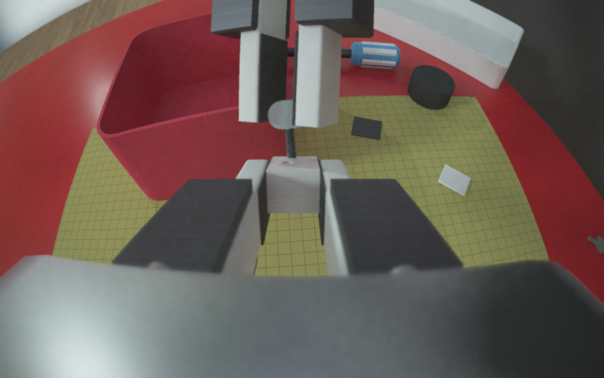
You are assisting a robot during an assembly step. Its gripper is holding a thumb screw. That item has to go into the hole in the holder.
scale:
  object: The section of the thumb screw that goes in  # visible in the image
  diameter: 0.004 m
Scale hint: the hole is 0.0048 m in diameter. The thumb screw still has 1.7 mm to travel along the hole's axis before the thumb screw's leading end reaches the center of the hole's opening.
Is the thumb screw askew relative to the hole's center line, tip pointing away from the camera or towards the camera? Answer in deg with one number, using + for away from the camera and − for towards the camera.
-3.2
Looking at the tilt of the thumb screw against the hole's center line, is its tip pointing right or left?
Right
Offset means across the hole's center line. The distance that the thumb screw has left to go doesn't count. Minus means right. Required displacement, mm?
2 mm
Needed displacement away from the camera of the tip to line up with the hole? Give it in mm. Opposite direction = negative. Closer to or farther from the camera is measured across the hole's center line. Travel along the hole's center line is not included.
+1
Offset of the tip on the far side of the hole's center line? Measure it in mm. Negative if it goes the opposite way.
-1
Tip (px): (292, 158)
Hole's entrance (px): (287, 162)
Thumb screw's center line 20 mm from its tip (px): (287, 106)
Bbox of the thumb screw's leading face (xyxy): [286, 157, 297, 159]
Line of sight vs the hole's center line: 78.2°
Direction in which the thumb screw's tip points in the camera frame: [0.08, 0.97, 0.24]
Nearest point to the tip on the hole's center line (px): (287, 158)
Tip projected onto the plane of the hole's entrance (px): (292, 162)
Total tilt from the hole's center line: 5.4°
